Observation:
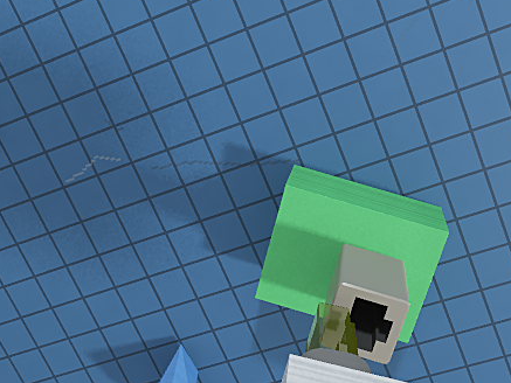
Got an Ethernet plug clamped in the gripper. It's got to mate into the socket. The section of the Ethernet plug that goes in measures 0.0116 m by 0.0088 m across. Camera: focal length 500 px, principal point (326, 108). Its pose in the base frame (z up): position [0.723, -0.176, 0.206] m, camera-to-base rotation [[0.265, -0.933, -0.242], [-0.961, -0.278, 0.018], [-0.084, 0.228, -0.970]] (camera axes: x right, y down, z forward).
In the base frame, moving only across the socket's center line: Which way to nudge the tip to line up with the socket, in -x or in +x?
+x
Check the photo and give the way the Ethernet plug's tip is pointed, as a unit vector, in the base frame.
[0.00, 0.11, -0.99]
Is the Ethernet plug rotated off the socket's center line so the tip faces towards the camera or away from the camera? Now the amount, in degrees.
2 deg towards
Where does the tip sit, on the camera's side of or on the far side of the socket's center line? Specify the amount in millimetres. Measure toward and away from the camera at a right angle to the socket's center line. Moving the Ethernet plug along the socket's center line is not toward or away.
0.6 mm to the camera's side
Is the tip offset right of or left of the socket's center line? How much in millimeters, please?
8.0 mm left
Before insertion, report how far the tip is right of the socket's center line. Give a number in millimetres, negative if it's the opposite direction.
-8.0
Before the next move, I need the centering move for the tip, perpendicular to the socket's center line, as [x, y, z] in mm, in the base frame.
[1.2, -8.0, 0.0]
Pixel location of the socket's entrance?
(363, 325)
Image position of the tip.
(327, 326)
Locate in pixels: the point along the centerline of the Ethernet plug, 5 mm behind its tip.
(327, 343)
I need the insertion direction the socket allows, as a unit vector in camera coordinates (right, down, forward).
[0.08, -0.23, 0.97]
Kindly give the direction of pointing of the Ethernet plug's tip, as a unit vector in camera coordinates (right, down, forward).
[-0.02, -0.26, 0.96]
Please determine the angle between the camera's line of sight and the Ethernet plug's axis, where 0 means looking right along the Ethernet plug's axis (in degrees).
39
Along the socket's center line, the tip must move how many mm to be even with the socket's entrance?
2.6 mm
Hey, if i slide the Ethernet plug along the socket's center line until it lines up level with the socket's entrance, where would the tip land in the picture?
(327, 319)
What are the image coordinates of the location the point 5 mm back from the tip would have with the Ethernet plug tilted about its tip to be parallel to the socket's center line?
(325, 342)
